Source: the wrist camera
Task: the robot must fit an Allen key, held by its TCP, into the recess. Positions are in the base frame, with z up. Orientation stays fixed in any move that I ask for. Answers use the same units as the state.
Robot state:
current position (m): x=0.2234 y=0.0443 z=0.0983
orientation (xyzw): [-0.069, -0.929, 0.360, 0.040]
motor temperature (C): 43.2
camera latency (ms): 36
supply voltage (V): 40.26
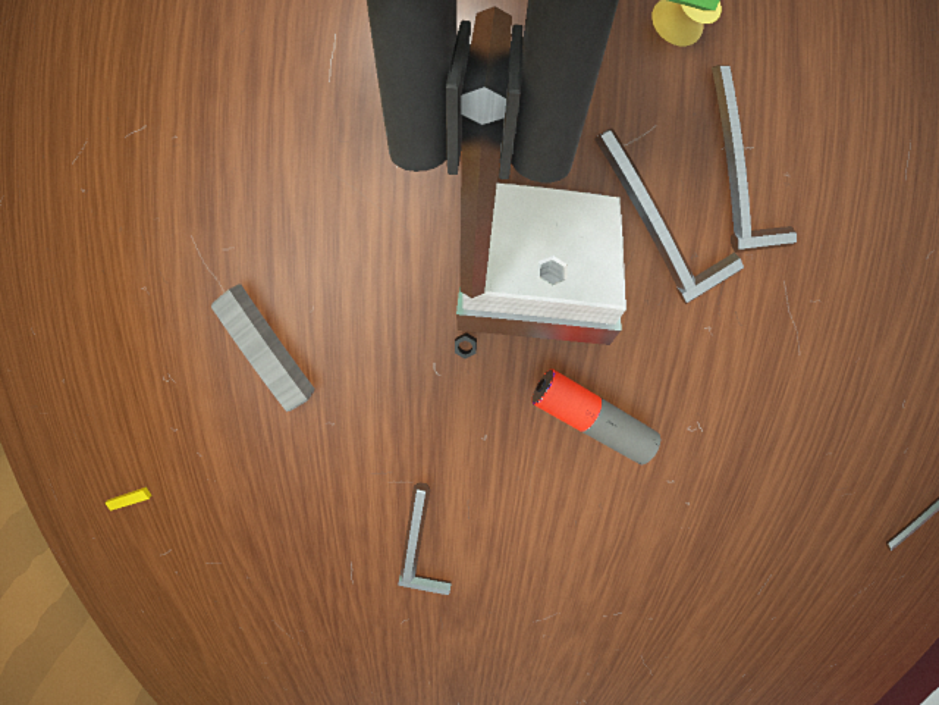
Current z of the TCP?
0.0983 m
